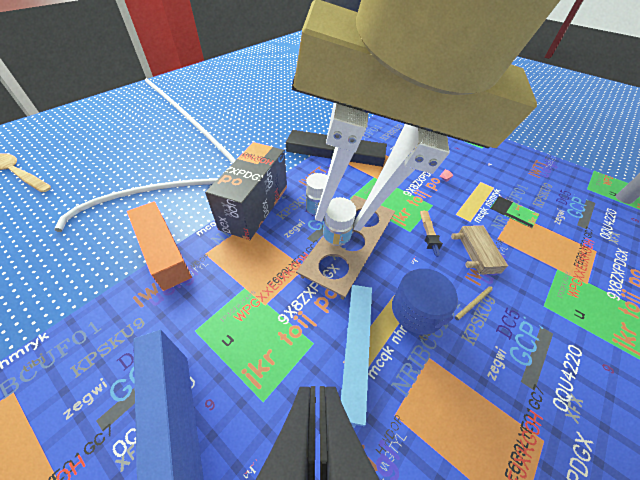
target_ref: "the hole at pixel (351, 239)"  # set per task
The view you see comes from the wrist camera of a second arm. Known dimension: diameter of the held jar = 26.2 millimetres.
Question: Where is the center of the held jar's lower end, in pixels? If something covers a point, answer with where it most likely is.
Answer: [336, 234]

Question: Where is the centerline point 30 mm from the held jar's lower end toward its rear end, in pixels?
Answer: [339, 215]

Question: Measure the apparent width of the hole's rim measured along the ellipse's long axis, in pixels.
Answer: 29 px

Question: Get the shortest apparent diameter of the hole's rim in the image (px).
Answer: 22 px

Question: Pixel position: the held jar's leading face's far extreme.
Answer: [338, 224]

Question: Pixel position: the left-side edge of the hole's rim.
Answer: [337, 237]

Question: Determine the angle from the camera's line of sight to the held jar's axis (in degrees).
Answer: 33°

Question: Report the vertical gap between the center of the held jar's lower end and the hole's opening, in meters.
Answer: 0.008 m

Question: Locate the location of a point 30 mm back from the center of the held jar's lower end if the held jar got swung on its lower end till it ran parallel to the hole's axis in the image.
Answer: [339, 211]

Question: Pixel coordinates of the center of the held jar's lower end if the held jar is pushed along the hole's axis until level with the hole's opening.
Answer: [336, 240]

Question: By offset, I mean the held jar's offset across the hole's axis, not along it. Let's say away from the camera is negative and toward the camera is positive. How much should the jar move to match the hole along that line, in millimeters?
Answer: -3 mm

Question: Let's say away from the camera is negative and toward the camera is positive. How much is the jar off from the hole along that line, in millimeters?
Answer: +3 mm

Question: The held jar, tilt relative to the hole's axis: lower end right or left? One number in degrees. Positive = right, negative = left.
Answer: -2

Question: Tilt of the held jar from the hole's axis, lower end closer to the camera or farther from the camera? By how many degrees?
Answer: farther, 9°

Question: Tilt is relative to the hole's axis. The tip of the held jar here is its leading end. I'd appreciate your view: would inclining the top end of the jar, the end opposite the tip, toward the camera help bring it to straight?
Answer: No
